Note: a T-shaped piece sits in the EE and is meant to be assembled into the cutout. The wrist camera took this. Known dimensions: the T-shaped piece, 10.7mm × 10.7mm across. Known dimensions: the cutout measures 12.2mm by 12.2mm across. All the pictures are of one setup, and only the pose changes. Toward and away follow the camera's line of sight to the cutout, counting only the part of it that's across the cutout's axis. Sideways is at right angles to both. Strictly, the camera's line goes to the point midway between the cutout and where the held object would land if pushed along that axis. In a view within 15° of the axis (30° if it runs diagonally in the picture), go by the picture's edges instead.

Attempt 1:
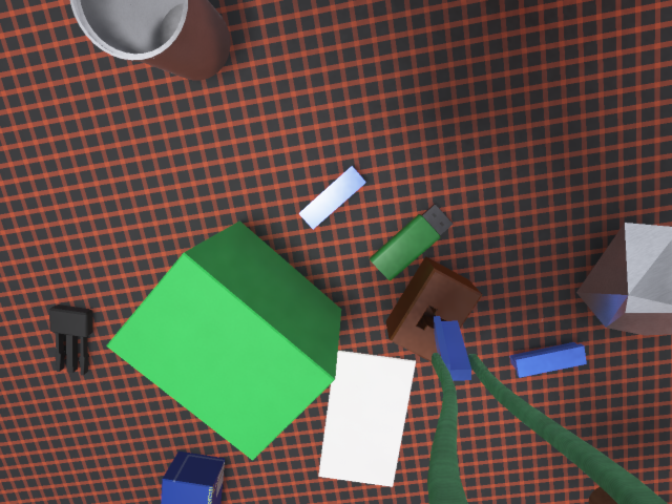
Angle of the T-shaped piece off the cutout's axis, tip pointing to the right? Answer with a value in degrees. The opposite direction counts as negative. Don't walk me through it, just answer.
8
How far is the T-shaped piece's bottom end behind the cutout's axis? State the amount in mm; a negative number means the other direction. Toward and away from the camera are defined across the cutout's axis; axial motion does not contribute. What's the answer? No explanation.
-0.8
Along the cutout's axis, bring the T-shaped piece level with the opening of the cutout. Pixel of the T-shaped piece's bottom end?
[440, 316]

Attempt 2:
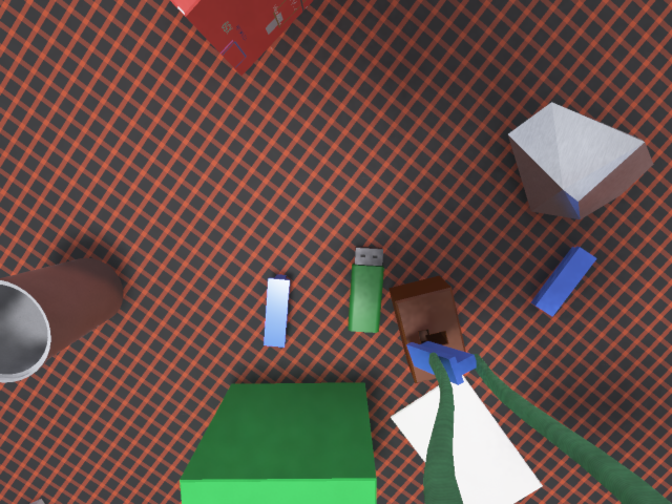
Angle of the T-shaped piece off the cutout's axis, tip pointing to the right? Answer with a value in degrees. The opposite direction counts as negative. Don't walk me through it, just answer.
-21
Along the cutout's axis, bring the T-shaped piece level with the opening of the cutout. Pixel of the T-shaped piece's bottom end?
[417, 345]

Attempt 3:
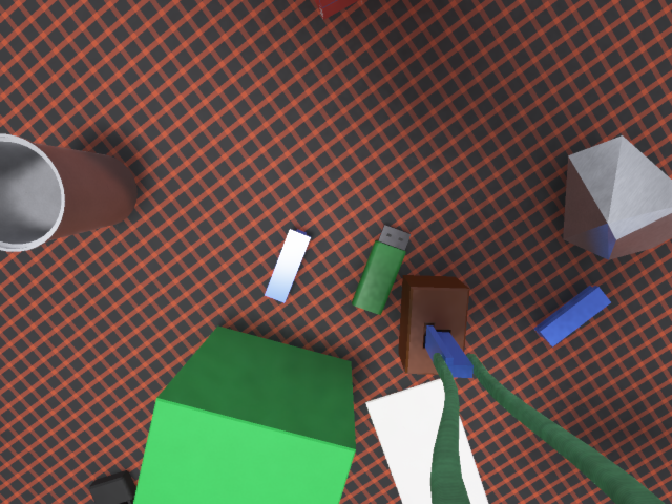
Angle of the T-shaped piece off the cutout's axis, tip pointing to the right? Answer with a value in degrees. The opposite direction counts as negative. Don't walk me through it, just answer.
0
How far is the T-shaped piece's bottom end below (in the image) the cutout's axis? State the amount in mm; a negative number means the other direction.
0.0
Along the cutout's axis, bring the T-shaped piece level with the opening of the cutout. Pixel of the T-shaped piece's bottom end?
[437, 336]

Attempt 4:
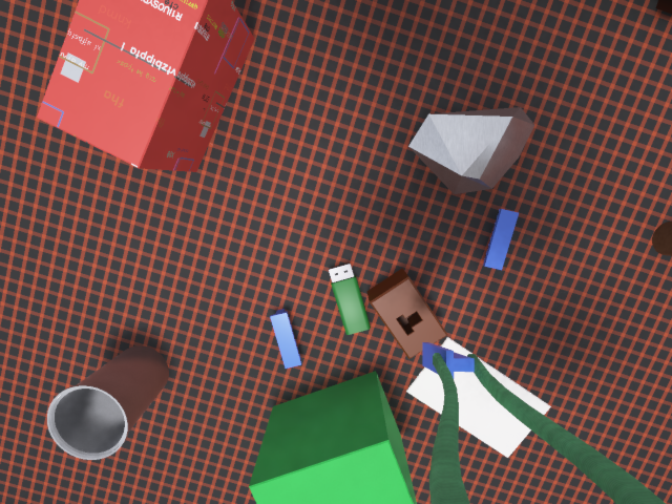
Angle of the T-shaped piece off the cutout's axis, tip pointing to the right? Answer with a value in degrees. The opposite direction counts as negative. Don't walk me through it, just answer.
-11
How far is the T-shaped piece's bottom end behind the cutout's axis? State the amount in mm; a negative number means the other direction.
-0.3
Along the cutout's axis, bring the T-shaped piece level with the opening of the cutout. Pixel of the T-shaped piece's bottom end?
[414, 319]

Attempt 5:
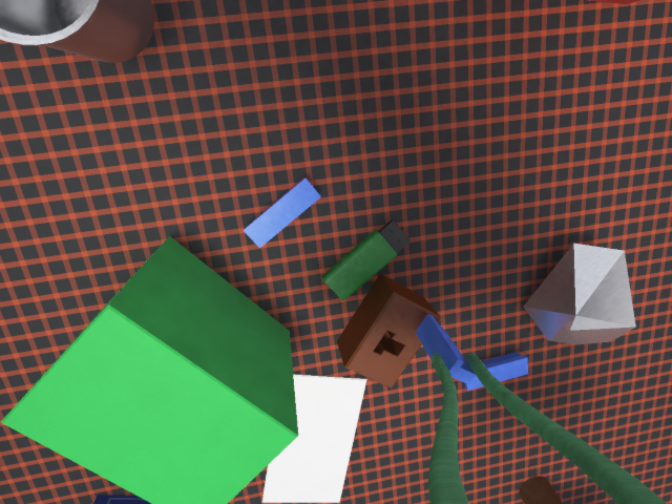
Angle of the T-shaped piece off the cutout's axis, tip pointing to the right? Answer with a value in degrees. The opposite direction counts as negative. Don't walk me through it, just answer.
3
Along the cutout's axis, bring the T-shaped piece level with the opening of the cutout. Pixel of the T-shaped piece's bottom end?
[430, 326]

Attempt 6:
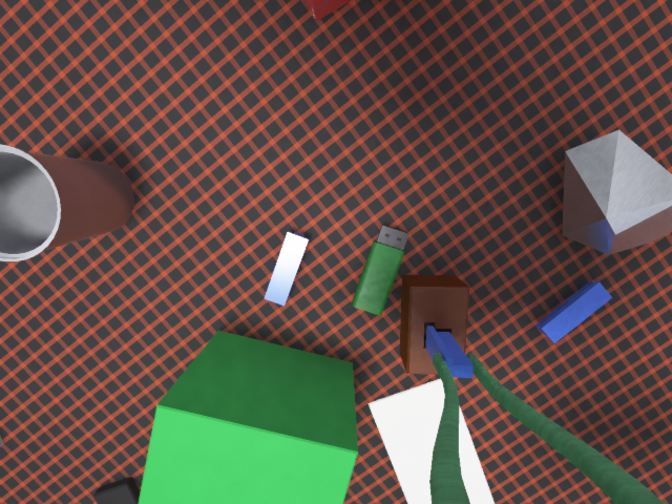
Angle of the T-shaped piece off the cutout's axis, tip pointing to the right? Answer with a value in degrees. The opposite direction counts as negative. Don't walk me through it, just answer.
0
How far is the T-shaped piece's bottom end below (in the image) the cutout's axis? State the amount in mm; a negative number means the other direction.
0.5
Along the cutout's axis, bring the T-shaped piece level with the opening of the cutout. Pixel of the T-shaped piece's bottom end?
[437, 336]

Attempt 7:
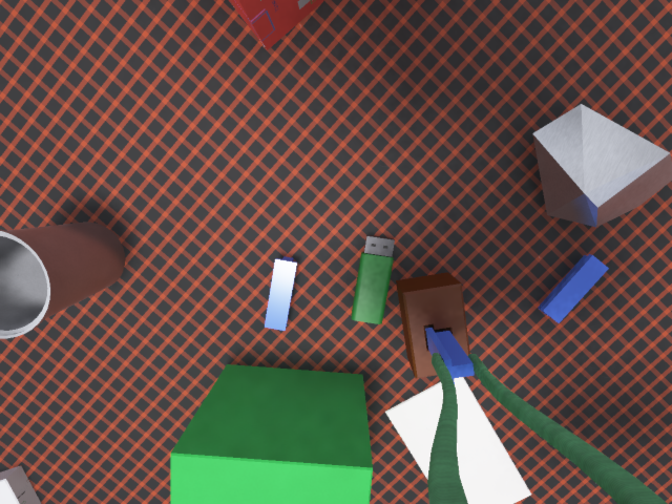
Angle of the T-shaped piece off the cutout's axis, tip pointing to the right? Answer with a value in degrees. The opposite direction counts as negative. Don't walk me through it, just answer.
0
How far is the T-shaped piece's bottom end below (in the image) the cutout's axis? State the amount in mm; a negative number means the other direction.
0.3
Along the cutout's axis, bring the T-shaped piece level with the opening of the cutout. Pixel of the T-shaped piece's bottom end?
[438, 336]

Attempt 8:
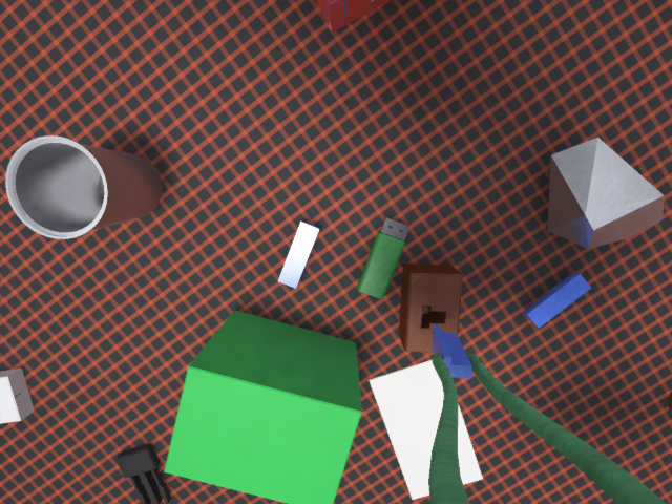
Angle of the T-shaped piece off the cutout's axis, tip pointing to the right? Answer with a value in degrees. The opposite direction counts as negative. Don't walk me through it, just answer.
6
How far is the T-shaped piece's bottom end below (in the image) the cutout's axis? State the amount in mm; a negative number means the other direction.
1.6
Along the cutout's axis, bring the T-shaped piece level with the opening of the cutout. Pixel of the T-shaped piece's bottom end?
[433, 320]
